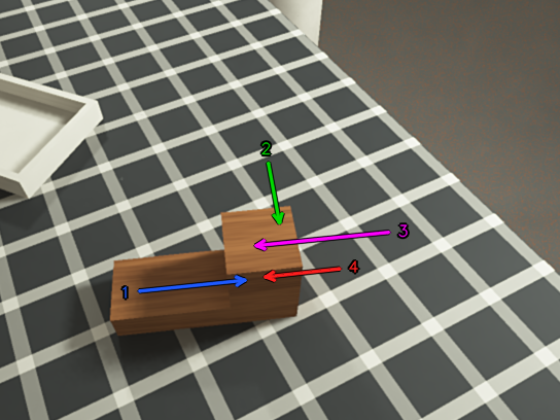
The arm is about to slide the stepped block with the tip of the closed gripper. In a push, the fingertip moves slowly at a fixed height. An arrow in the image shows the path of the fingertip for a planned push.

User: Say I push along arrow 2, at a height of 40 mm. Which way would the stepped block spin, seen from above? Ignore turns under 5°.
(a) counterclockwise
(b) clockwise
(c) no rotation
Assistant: b
